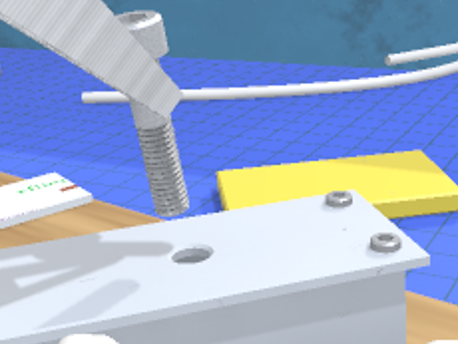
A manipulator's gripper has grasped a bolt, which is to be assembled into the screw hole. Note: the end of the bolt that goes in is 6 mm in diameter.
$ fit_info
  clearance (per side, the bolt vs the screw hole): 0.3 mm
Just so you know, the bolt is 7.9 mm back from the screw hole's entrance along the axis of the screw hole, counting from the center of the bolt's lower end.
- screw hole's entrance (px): (190, 253)
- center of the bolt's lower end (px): (172, 208)
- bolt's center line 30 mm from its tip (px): (134, 37)
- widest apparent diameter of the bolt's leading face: 35 px
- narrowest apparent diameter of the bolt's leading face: 16 px
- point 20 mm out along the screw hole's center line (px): (179, 141)
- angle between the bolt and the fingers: 38 degrees
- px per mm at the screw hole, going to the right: 5.9
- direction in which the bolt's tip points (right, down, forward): [0.14, 0.89, 0.43]
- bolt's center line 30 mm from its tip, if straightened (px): (153, 31)
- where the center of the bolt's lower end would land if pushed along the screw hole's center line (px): (177, 251)
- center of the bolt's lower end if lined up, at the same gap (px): (186, 210)
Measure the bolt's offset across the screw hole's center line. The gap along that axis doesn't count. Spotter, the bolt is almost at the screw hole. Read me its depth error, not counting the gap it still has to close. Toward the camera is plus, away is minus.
-1 mm
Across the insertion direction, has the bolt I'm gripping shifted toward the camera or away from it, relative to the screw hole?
It has shifted away from the camera.
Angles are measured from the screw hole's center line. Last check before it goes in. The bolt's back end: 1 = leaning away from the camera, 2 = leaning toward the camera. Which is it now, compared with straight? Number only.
2
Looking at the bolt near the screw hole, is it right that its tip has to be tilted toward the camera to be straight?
Yes
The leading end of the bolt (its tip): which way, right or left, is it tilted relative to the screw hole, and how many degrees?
Right, 6°
